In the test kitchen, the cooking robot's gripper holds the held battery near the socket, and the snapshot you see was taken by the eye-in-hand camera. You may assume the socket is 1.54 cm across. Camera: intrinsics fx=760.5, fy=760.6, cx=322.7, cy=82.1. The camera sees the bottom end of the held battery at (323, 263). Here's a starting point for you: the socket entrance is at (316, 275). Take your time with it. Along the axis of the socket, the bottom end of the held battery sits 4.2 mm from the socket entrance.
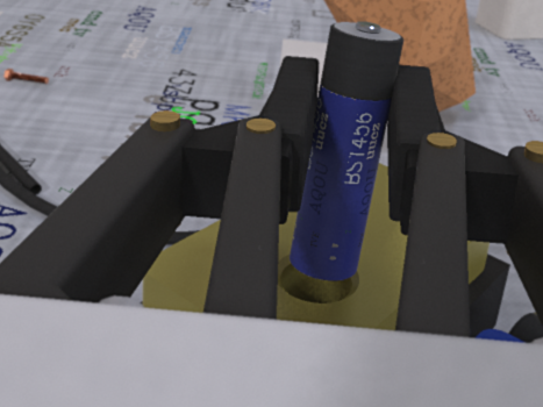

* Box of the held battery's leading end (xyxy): [289, 246, 356, 282]
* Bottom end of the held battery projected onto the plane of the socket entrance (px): (320, 280)
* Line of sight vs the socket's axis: 54 deg
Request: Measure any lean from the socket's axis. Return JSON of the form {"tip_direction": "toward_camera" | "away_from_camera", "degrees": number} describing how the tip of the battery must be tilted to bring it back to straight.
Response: {"tip_direction": "away_from_camera", "degrees": 7}
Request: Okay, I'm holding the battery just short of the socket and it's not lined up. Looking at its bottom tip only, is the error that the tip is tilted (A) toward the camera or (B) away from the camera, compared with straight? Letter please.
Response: A
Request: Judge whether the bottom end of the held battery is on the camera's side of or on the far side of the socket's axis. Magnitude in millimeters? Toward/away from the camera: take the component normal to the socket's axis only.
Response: Camera's side, 2 mm
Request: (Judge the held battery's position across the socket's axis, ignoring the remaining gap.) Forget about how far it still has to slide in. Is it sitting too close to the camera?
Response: Yes
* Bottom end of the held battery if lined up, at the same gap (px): (319, 258)
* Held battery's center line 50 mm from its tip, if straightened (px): (352, 37)
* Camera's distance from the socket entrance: 16.6 cm
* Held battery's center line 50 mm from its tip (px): (367, 30)
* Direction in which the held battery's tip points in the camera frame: [-0.17, 0.95, 0.26]
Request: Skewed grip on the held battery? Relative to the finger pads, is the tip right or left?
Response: Left
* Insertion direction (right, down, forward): [-0.11, 0.92, 0.38]
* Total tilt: 8 deg
